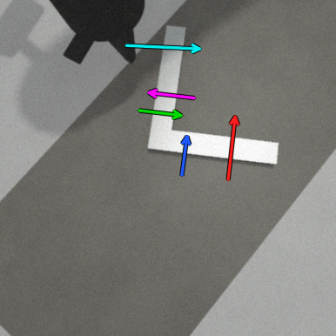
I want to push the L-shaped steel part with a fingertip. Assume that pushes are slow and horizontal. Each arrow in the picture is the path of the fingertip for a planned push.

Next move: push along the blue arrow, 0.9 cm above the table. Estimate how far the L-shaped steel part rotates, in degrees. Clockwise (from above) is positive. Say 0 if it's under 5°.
0
